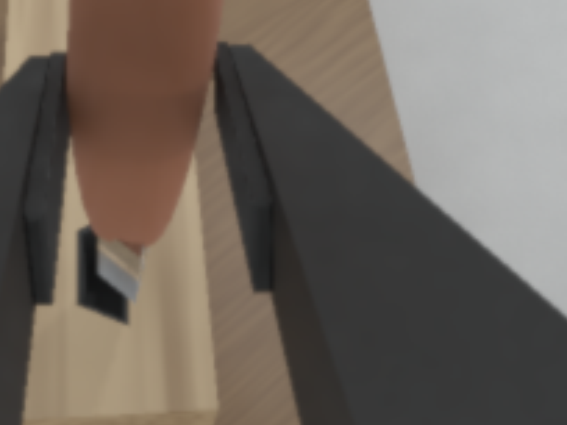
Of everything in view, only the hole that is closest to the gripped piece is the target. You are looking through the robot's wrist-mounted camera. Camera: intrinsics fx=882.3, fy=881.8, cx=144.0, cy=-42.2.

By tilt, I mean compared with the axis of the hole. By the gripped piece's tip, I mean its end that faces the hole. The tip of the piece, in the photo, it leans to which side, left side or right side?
left
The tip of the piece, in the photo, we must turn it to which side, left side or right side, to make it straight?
right
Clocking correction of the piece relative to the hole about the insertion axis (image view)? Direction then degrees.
CCW 17 deg
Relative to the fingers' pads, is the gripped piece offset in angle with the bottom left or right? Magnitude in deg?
4 degrees left
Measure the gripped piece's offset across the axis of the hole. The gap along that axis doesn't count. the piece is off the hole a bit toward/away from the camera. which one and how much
toward, 1.0 mm
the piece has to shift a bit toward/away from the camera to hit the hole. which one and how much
away, 1.0 mm
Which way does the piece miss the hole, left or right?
right
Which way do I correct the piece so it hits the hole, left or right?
left
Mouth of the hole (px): x=101, y=265
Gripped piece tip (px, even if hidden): x=128, y=245
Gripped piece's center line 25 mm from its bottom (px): x=133, y=181
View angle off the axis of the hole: 19 degrees
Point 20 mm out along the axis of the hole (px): x=97, y=220
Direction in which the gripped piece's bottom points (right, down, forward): [-0.04, 0.61, 0.79]
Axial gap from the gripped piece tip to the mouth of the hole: 11.1 mm
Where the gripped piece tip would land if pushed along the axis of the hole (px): x=129, y=268
